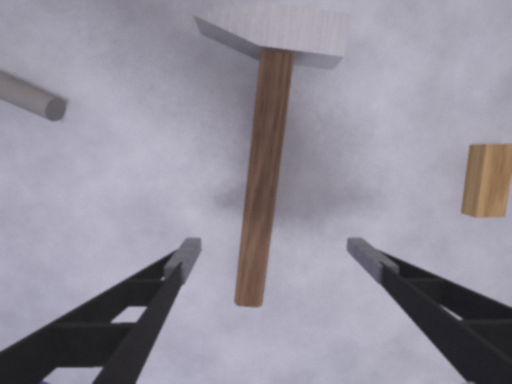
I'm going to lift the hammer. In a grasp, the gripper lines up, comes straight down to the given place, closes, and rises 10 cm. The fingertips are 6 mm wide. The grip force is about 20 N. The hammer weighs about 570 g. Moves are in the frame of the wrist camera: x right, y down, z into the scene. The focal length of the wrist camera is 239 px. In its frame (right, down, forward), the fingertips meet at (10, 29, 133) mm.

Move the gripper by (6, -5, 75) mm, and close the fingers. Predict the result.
It swings in the fingers, since they grip too far from its center of mass.

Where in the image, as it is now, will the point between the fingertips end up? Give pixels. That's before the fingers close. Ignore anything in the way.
(274, 219)

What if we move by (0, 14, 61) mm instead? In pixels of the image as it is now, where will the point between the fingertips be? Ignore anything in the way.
(268, 244)

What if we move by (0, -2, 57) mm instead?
(268, 225)
